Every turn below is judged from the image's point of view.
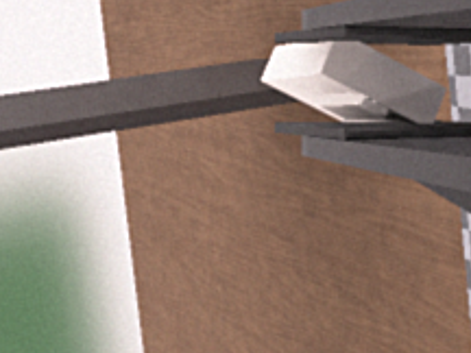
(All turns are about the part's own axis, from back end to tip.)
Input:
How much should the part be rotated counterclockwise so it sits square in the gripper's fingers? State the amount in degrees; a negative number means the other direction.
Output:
+25
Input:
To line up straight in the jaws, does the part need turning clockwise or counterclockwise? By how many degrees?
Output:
counterclockwise, 25°
